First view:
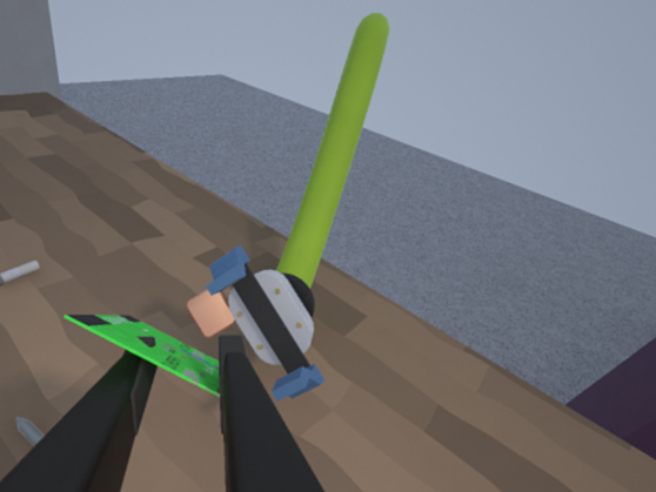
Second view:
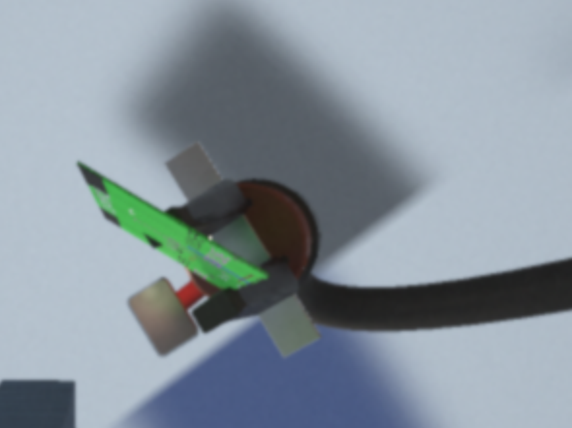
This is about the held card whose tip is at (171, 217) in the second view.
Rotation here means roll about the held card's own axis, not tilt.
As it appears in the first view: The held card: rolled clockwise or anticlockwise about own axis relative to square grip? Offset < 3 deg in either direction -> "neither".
clockwise
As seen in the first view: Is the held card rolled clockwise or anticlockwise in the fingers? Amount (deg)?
clockwise, 28 deg
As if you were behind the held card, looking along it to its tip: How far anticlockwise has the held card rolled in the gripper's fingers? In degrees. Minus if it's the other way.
-28
